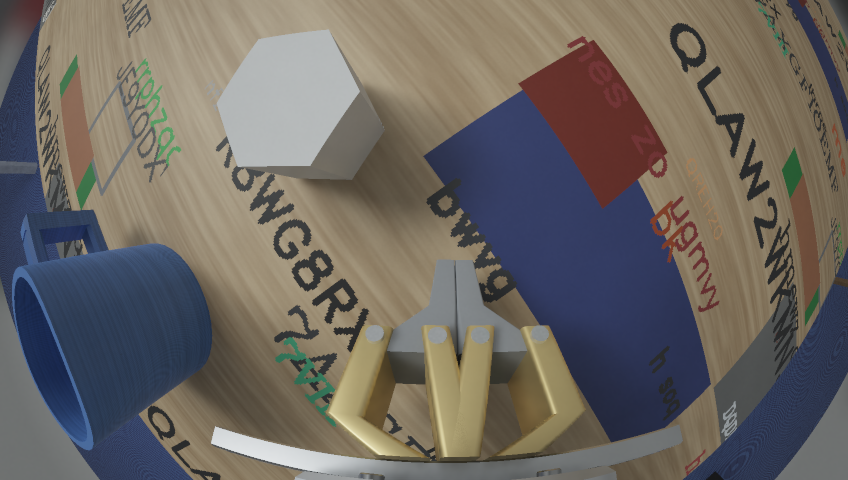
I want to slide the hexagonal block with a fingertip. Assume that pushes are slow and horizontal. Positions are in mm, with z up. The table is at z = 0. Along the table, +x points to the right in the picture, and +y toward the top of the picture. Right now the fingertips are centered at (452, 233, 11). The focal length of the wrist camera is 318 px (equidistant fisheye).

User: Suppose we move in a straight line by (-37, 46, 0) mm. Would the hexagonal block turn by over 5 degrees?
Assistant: No.

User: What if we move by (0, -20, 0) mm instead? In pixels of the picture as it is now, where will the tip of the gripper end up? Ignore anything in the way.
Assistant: (451, 341)
